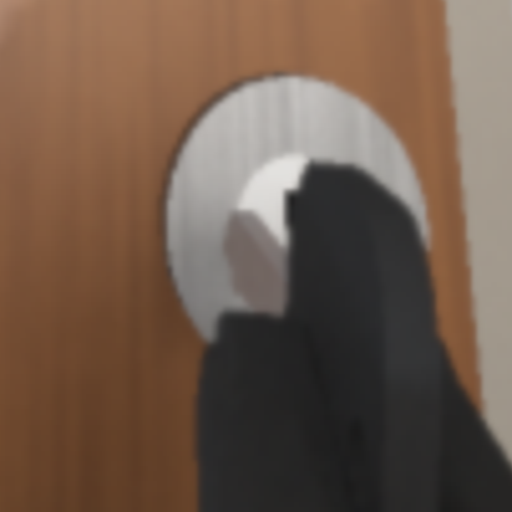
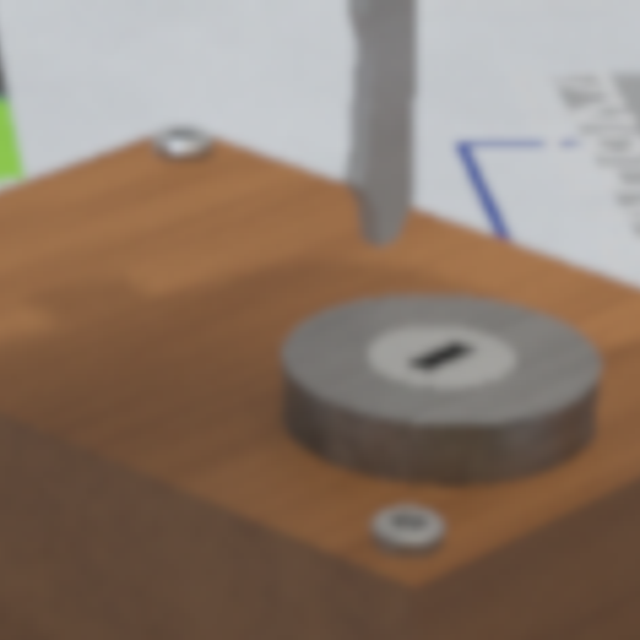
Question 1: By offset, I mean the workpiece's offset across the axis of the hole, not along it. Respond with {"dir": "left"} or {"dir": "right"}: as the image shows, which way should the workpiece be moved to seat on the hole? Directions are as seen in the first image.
{"dir": "right"}
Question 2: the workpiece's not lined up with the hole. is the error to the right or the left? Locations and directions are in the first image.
to the left
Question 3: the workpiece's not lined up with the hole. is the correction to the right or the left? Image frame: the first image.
to the right
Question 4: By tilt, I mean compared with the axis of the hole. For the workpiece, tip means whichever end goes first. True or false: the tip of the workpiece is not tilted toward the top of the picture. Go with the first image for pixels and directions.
False
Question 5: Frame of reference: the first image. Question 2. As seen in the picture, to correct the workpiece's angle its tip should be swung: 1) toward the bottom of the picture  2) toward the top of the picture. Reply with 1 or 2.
1
